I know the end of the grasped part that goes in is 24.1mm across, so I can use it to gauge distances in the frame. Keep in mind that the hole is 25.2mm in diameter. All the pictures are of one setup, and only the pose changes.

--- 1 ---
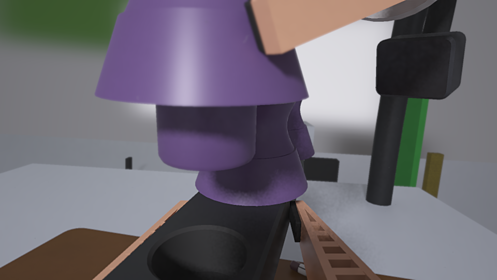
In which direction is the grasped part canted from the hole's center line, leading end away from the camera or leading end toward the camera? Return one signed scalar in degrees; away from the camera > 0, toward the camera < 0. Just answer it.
1

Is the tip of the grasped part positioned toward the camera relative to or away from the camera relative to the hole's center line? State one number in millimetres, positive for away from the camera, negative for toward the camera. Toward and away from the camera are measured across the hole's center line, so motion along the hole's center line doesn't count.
1.9

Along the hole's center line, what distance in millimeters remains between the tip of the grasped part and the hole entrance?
26.0 mm

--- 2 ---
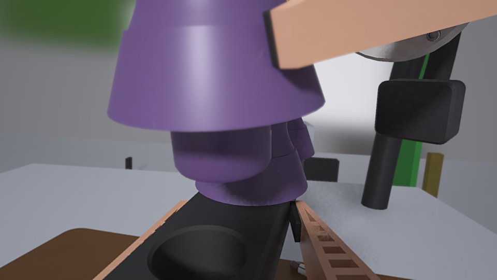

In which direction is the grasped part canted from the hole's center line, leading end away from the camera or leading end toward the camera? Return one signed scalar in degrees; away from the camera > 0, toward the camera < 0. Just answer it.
6

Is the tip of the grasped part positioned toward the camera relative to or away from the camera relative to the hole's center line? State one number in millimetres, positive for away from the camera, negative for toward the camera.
0.7

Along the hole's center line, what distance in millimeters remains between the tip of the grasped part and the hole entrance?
24.7 mm
